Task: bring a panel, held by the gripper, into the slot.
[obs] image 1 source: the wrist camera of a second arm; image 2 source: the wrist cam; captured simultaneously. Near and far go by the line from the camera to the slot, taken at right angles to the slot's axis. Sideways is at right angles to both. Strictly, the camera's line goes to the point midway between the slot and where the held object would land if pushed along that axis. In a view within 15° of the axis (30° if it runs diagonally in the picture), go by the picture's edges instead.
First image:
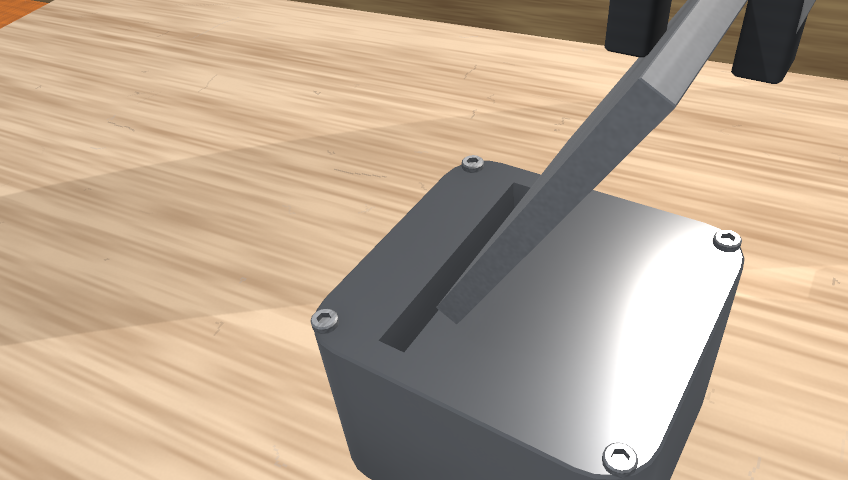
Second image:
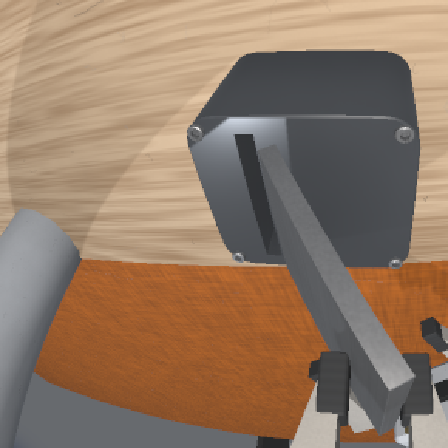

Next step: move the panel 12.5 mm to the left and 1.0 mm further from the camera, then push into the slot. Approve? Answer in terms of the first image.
Not yet. Swing the panel's back end 24 deg to the left and 19 deg further from the camera, pivoting on its leading end. Then make that move, and push it straight in.
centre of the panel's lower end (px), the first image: (517, 223)
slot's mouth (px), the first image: (465, 257)
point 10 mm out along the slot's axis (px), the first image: (463, 226)
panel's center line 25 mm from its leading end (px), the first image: (571, 164)
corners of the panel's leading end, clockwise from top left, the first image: (567, 140), (584, 154), (456, 324), (435, 307)
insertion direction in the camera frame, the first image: [0.09, 0.74, 0.67]
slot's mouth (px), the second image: (260, 203)
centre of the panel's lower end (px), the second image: (281, 216)
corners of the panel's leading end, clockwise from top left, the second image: (257, 149), (275, 143), (299, 263), (287, 268)
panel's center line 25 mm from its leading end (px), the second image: (310, 272)
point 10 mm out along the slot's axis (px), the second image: (254, 223)
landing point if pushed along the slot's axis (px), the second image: (287, 193)
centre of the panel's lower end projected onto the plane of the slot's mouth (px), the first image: (517, 258)
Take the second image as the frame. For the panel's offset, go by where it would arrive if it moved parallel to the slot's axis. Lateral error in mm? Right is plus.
8.5 mm
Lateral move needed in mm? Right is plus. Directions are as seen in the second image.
-8.5 mm
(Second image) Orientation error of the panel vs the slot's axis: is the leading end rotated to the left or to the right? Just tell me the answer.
left
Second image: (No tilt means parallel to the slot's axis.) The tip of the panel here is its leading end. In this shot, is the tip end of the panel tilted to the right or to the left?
It's tilted to the left.
